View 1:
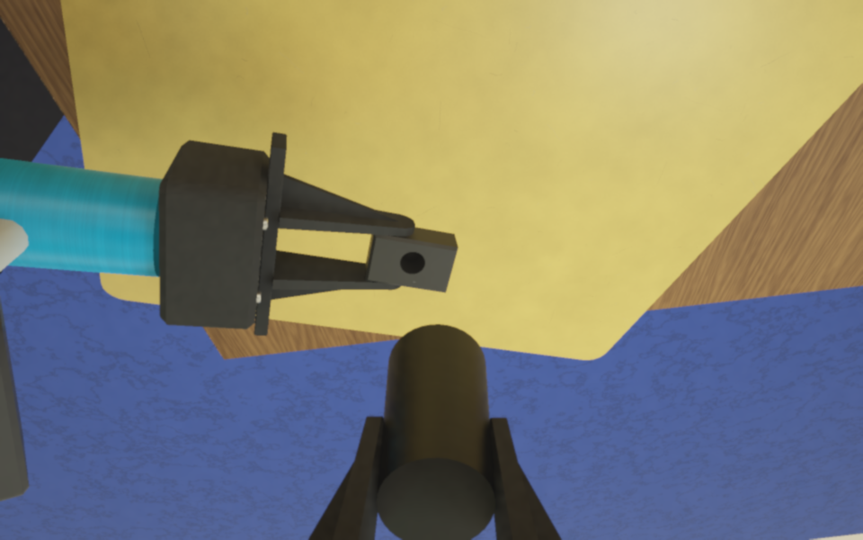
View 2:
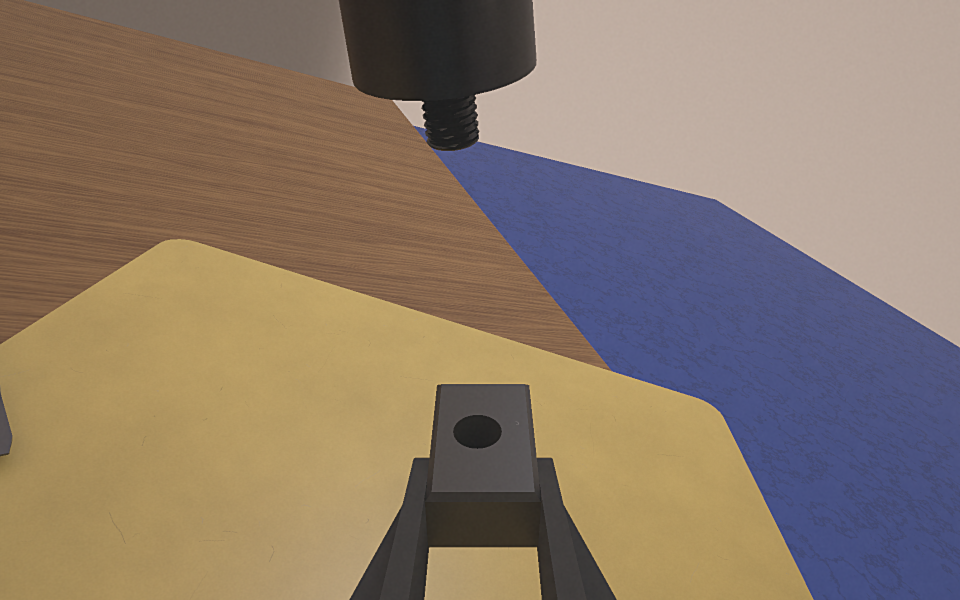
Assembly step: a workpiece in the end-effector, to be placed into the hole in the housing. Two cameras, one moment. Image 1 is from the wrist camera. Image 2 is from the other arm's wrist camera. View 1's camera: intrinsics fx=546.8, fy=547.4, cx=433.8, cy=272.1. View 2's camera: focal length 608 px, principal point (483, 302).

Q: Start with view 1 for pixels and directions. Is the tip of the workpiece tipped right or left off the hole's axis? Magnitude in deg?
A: 5 degrees right

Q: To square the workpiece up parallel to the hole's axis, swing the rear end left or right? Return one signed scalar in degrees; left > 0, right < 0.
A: -5

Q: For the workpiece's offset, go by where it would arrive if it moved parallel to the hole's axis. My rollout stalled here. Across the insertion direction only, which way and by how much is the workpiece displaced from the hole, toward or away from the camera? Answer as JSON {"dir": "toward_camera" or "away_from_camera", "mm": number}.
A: {"dir": "toward_camera", "mm": 3}

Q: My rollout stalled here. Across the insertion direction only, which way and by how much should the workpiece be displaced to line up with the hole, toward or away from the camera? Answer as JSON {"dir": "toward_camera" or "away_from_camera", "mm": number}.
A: {"dir": "away_from_camera", "mm": 3}

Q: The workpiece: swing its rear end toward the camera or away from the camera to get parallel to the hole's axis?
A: away

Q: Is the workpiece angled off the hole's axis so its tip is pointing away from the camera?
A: yes

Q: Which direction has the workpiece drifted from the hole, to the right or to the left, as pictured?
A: It has drifted to the right.

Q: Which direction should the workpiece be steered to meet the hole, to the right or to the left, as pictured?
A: It should be steered to the left.
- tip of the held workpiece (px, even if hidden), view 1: (437, 346)
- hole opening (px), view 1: (412, 263)
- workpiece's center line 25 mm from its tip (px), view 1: (436, 389)
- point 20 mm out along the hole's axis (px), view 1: (415, 285)
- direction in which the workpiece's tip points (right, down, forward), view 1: [0.01, -0.39, 0.92]
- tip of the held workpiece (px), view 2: (453, 140)
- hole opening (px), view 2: (477, 431)
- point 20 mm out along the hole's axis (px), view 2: (477, 362)
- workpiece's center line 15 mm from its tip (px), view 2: (443, 56)
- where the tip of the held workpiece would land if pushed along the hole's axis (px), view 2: (460, 419)
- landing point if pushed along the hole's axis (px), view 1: (423, 256)

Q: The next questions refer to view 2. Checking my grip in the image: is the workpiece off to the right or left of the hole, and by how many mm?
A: Left, 4 mm
